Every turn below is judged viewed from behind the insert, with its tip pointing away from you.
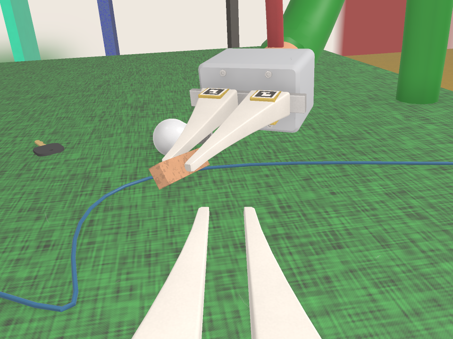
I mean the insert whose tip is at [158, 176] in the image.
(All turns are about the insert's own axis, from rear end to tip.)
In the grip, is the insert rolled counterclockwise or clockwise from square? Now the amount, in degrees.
31.2° clockwise

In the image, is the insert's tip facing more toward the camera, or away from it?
Toward
